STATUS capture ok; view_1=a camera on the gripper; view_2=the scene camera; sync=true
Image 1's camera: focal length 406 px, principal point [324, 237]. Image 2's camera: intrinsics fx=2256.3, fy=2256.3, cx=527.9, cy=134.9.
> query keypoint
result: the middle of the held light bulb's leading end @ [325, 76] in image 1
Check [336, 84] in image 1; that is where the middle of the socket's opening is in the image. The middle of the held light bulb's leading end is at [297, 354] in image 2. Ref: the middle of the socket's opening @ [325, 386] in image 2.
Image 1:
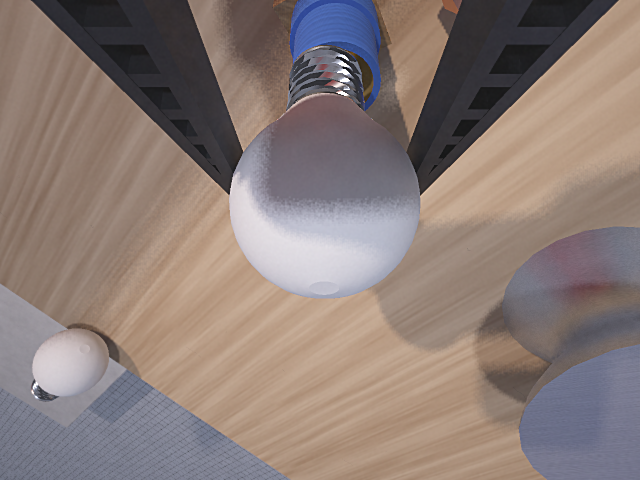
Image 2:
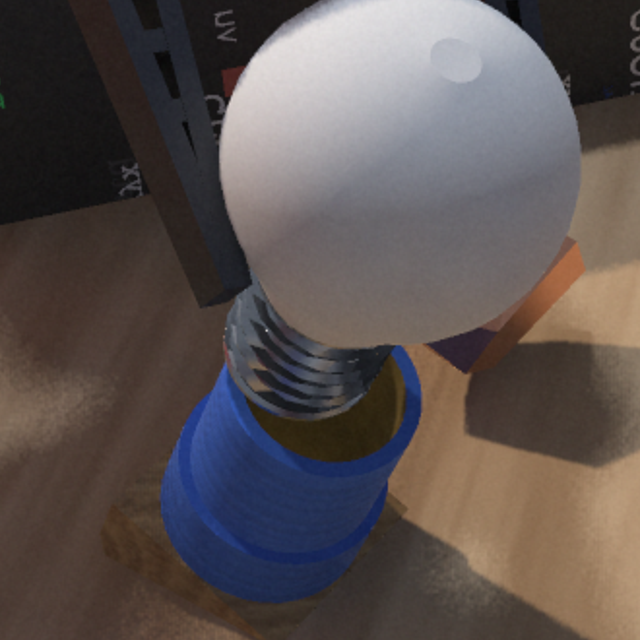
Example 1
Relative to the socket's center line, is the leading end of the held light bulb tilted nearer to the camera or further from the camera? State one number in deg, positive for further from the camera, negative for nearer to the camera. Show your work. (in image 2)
If it were straight, the held light bulb would be seen about 34° from end-on
It's seen about 32° from end-on
Its tail end leans 34 - 32 = 2° nearer to the camera, so its leading end points further from the camera
Final answer: 2
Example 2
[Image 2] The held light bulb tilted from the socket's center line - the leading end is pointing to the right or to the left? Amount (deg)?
Left, 1°
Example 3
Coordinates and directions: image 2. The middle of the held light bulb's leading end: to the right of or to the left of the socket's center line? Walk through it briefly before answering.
Leading end at [297, 354], socket at [325, 386]
Gap along the axis ≈ 3.2 mm
Pushed straight in, it lands at [292, 364]
Its miss has a component of 39.3 px to the left
Scale that way ≈ 6.15 px/mm
Offset = 39.3 / 6.15 = 6.4 mm
Final answer: Left
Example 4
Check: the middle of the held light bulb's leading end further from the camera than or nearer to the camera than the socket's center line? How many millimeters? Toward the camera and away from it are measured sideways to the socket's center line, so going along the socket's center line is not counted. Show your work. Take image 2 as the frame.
Image 2: leading end at [297, 354], socket at [325, 386]
Image 1: leading end at [325, 76], socket at [336, 84]
Let g be the gap along the axis, d the offset away from image 2's camera, and s the offset to the right in image 2
s ≈ -6.4 mm
In image 2 it looks 2.7 mm out along the axis: 0.56 g + 0.83 d + 0.01 s = 2.7
In image 1 it looks -2.7 mm out along the axis: 0.56 g - 0.56 d + 0.61 s = -2.7
Solving: g = 3.3 mm, d = 1.1 mm
Final answer: Further, 1.1 mm
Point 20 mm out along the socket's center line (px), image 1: [336, 119]
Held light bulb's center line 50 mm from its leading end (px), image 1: [325, 185]
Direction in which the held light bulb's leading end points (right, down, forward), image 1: [0.01, -0.84, 0.55]
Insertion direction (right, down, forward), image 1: [0.00, -0.81, 0.58]
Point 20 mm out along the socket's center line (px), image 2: [358, 322]
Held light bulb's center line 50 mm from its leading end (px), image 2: [386, 189]
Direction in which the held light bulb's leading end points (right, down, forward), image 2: [-0.33, 0.55, 0.77]
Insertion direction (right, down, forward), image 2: [-0.32, 0.58, 0.75]
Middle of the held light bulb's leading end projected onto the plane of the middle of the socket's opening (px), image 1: [325, 71]
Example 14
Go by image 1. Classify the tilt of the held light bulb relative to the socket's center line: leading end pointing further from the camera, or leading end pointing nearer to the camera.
Nearer
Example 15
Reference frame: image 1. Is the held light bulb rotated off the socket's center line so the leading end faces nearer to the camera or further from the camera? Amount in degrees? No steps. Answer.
Nearer, 2°
